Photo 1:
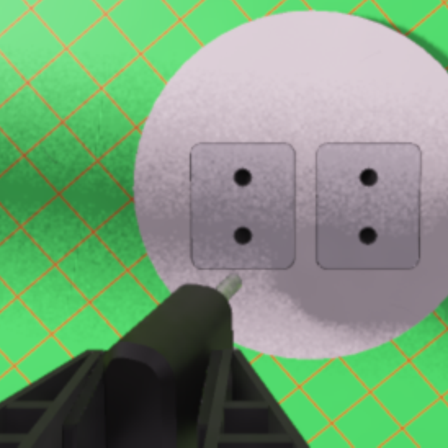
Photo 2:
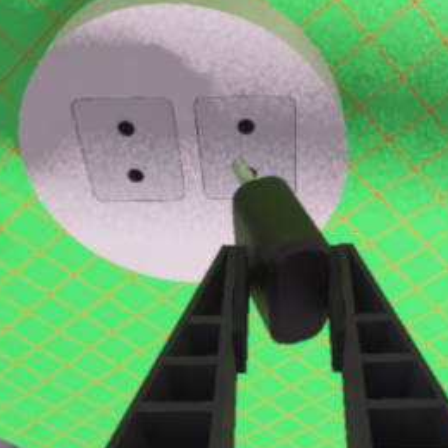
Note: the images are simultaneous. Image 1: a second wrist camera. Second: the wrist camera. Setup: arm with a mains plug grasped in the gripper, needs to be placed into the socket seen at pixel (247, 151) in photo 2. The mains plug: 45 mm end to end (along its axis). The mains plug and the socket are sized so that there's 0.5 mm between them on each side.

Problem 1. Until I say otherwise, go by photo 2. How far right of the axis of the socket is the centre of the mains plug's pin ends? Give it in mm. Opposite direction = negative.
-1.3
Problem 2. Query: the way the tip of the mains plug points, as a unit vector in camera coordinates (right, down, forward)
[-0.36, -0.61, 0.70]
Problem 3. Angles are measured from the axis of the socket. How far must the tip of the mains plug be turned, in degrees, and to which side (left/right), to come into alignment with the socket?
21 degrees, right
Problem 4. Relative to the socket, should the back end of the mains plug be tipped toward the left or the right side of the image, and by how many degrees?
Toward the left side, 21 degrees
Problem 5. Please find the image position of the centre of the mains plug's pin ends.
[240, 193]
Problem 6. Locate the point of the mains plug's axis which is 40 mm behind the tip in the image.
[294, 284]
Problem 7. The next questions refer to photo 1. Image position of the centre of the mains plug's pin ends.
[235, 317]
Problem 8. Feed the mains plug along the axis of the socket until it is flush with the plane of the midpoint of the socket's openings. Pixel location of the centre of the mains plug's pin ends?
[242, 250]
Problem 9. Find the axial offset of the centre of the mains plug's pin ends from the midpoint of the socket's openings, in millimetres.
43.5 mm
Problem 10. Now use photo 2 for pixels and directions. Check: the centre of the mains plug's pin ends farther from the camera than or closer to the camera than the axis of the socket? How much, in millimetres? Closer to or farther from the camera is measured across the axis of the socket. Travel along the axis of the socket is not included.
Closer, 14.2 mm
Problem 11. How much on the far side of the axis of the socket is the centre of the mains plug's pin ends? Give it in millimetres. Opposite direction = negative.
-14.2
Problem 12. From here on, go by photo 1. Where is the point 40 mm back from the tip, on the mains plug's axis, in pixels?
[149, 418]
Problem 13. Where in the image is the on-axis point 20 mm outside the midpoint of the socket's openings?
[240, 228]
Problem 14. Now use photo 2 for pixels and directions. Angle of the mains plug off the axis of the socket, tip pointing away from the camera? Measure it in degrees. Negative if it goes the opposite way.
3
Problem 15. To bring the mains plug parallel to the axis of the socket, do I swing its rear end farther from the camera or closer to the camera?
Farther
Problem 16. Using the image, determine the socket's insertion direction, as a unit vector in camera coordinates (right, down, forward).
[-0.01, -0.67, 0.74]
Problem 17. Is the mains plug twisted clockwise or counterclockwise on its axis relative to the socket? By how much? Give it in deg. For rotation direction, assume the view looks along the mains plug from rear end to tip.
0°
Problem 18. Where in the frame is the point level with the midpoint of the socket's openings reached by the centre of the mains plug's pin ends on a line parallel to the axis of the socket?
[246, 114]
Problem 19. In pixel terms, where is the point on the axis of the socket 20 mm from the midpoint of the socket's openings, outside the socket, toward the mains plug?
[245, 185]
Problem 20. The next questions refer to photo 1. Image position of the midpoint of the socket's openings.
[242, 206]
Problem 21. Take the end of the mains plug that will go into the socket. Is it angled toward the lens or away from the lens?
Toward the lens
